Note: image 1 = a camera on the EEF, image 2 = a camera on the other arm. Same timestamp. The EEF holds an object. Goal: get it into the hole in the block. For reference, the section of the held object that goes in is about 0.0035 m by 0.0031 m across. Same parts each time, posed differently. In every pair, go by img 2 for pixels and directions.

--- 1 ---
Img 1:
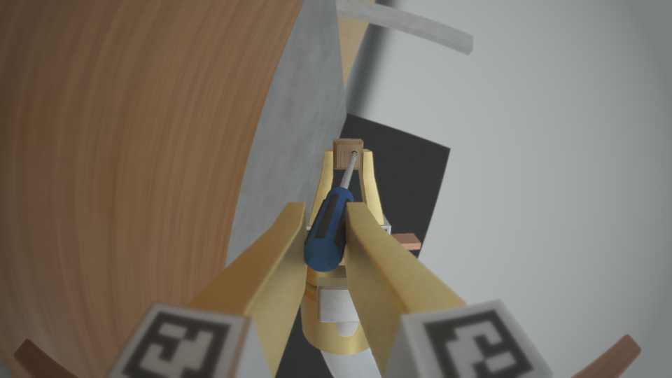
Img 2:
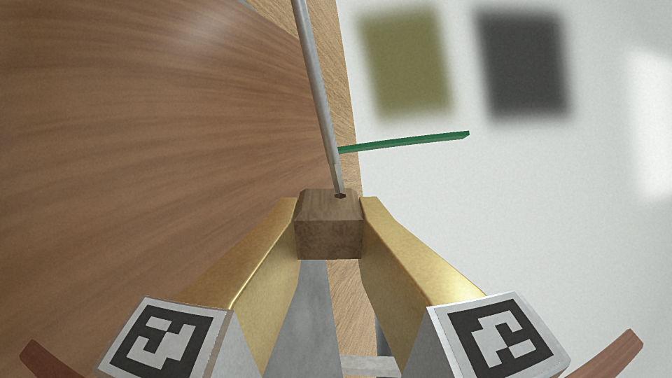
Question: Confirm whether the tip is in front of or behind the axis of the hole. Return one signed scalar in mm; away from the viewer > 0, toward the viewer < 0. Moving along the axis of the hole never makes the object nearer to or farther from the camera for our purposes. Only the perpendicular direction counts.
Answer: -0.1
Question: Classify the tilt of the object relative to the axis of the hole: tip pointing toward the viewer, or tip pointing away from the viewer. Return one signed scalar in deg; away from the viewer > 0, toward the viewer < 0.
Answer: 8
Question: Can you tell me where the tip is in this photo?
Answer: [340, 190]
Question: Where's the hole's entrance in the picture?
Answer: [340, 195]
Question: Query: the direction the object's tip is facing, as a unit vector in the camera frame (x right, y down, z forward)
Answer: [0.19, 0.83, 0.52]

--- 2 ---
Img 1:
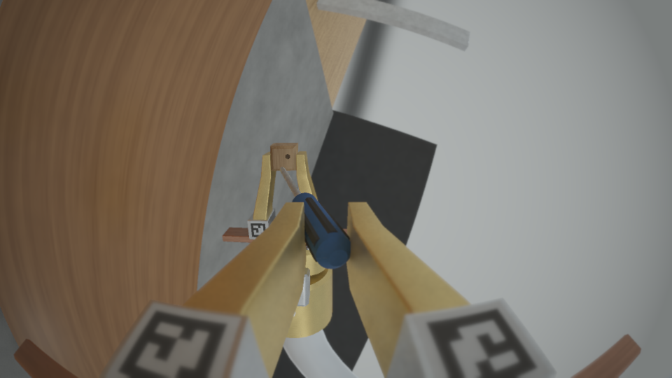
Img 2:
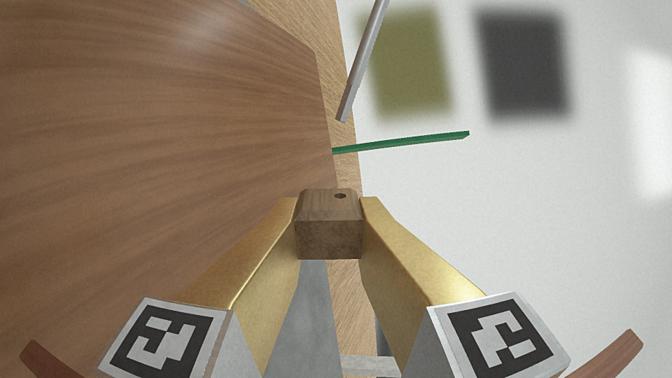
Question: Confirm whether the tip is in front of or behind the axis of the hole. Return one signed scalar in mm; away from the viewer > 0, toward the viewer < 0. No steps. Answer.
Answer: -3.3
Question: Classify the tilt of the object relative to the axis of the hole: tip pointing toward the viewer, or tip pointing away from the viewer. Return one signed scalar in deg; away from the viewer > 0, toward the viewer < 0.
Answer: -1
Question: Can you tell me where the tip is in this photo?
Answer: [340, 120]
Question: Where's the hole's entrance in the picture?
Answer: [340, 195]
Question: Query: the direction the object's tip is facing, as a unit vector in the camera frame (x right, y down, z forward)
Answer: [-0.31, 0.87, 0.38]

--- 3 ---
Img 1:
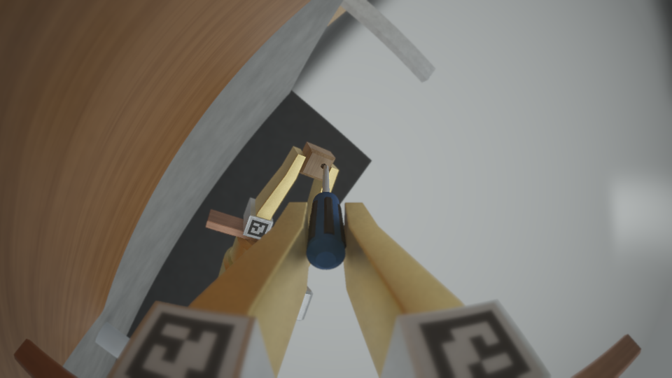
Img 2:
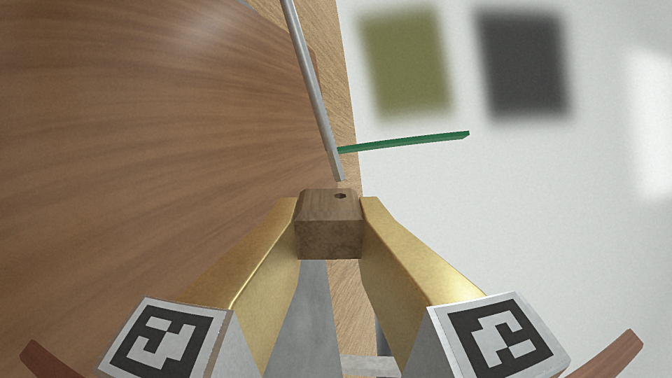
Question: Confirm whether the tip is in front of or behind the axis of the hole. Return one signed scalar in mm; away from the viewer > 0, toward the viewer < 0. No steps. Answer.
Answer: 1.2
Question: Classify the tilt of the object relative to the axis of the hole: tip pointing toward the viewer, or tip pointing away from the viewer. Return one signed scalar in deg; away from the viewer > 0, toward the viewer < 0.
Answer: 0
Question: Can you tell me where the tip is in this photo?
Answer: [340, 179]
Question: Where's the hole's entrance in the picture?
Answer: [340, 195]
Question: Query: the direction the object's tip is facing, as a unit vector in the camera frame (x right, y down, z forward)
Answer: [0.27, 0.88, 0.38]

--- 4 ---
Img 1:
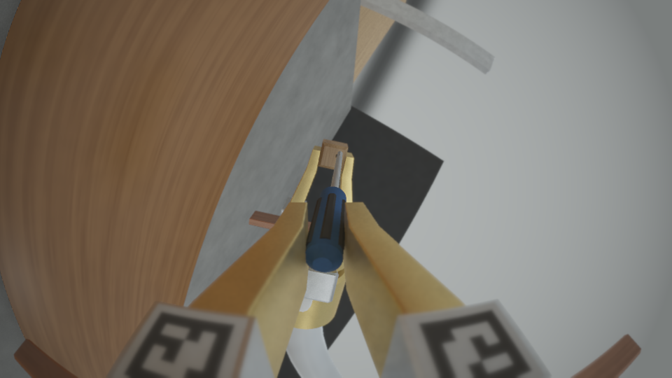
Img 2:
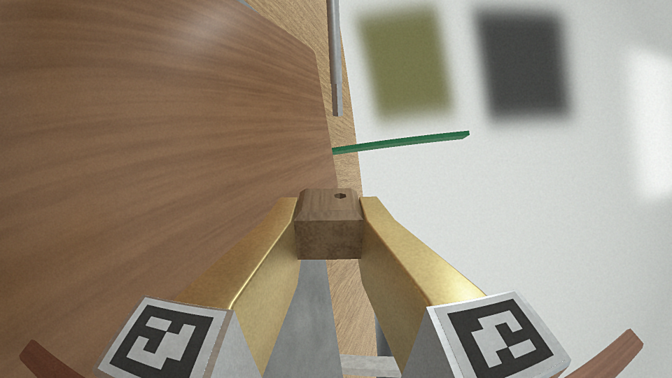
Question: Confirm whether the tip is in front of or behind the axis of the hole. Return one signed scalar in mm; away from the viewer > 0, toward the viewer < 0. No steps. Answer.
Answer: 7.8
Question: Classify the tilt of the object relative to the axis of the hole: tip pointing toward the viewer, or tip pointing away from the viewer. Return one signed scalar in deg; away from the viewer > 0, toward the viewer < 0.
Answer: 5
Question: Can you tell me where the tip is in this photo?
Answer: [337, 115]
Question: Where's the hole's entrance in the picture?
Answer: [340, 195]
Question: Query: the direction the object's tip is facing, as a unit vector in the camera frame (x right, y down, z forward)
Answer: [0.04, 0.87, 0.48]
